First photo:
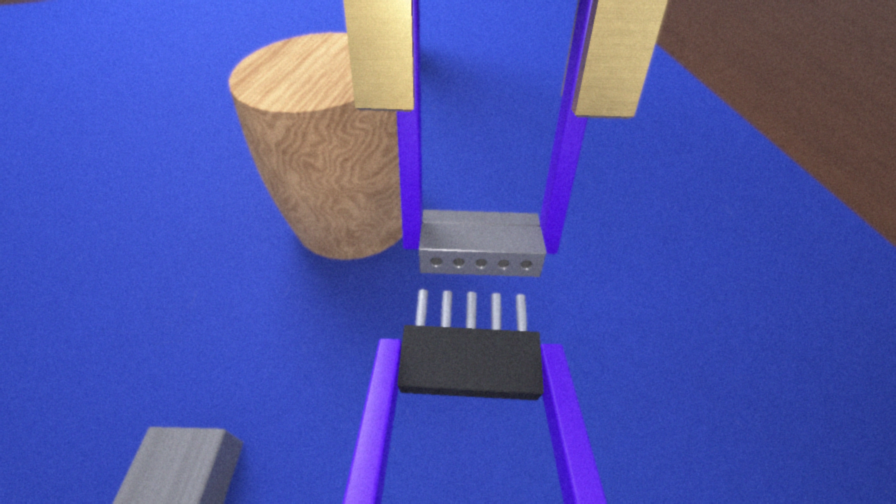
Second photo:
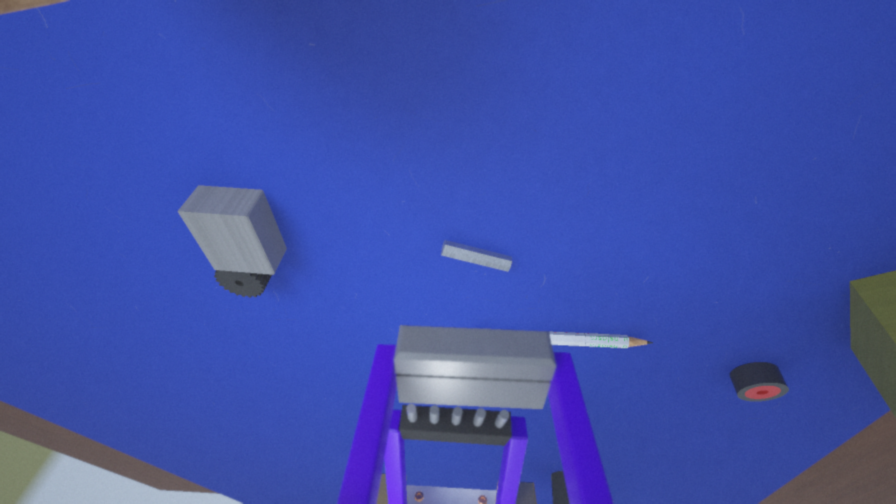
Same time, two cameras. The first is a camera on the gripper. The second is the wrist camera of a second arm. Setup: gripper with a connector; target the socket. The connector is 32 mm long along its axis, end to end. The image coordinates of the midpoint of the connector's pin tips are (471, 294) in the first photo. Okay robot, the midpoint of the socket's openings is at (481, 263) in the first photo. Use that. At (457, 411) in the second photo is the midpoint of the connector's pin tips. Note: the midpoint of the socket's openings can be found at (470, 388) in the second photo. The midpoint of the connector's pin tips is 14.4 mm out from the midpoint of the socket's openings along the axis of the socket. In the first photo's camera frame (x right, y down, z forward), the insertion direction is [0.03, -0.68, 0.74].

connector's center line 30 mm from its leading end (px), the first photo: (469, 387)
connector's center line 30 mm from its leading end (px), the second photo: (454, 429)
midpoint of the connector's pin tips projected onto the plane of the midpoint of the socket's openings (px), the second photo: (459, 388)
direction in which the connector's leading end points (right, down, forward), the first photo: [0.05, -0.85, 0.53]
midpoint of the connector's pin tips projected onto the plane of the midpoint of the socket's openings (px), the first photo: (471, 263)
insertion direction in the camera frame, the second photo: [0.02, -0.77, -0.64]
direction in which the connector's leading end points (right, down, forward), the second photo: [0.03, -0.57, -0.82]

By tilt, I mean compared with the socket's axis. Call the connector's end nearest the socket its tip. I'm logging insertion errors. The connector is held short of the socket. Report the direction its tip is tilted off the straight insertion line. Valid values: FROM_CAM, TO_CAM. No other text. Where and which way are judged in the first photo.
TO_CAM

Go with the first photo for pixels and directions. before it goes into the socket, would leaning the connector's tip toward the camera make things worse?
yes

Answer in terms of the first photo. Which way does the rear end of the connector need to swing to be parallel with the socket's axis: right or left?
right

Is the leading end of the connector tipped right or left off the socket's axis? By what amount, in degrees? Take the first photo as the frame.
right, 3°
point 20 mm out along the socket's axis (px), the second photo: (467, 420)

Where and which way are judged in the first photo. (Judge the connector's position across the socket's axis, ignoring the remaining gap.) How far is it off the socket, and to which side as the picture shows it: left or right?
4 mm to the left

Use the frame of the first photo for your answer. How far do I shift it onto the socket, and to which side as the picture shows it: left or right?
4 mm to the right
